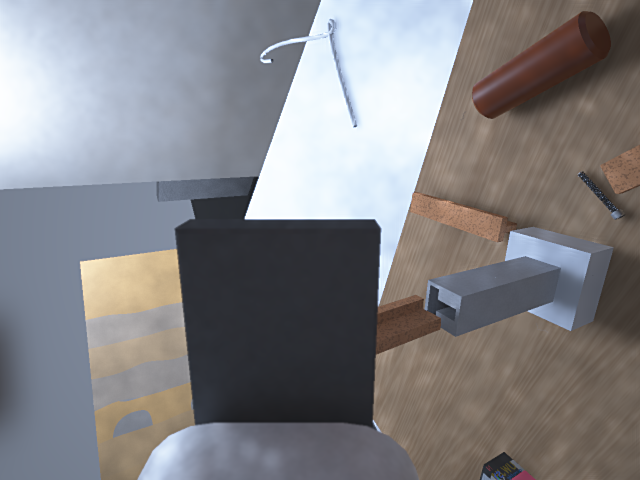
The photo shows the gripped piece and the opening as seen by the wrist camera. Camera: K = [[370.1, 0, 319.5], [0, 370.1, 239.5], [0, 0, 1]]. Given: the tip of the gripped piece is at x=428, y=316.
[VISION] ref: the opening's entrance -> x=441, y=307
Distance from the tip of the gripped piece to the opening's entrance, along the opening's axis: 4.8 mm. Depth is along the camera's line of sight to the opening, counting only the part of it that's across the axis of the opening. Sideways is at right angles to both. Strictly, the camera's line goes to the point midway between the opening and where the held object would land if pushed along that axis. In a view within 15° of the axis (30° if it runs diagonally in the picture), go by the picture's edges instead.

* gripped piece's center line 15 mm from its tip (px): x=401, y=326
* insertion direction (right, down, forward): [0.87, -0.13, 0.47]
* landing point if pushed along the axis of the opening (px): x=437, y=313

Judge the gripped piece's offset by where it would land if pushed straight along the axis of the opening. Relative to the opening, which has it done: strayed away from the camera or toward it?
away

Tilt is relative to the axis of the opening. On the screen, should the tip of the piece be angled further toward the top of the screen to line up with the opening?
No

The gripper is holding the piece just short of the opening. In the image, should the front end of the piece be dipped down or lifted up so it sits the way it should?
down
